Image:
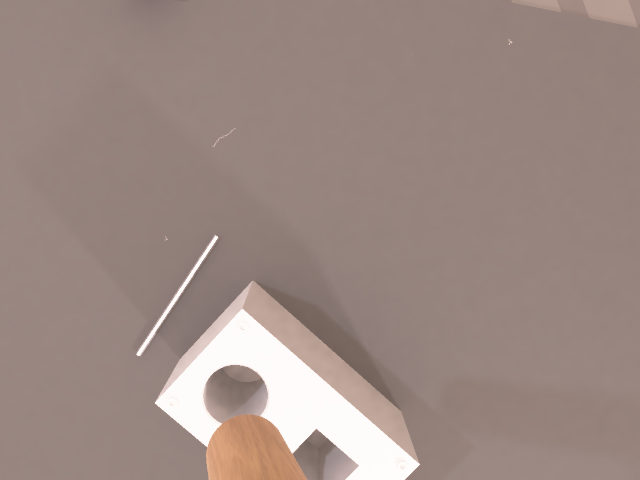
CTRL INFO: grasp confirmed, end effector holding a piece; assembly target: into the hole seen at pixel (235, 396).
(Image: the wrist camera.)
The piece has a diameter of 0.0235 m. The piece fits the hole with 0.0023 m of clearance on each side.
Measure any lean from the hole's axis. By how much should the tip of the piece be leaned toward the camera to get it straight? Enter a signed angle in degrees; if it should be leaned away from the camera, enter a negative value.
12°
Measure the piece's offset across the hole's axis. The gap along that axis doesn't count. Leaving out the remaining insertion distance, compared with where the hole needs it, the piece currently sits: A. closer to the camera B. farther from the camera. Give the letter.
A
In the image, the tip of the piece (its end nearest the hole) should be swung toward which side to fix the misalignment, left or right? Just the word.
right
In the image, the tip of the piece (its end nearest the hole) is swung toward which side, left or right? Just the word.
left
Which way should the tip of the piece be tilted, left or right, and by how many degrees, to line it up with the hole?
Right, 8 degrees
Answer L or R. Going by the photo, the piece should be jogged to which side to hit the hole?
L
